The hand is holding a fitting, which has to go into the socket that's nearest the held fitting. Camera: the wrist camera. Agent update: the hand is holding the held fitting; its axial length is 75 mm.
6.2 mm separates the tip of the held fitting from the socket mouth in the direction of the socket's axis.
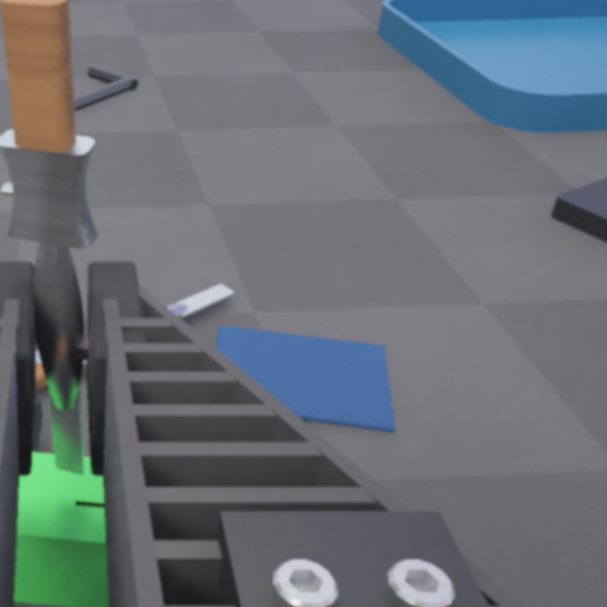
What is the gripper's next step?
Tilt the fitting's upper end 2.9° right and 2.2° farther from the camera, pivoting on its tip. Twist it 14.3° counterclockwise, as seen from its upper end. Move the fitting 0.0034 m right and 0.0014 m closer to the camera. Then guide it straight in.
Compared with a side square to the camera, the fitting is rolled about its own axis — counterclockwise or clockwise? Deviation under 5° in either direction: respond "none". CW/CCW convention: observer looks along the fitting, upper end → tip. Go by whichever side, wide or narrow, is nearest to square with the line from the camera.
clockwise
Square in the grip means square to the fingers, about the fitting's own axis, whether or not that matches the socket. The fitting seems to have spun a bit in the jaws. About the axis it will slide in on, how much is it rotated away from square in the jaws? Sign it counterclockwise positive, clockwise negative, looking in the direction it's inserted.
-22.1°
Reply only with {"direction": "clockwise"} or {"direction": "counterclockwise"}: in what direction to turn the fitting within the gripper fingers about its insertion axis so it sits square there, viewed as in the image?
{"direction": "counterclockwise"}
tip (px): (70, 470)
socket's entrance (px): (90, 504)
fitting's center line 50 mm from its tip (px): (49, 195)
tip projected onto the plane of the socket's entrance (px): (70, 497)
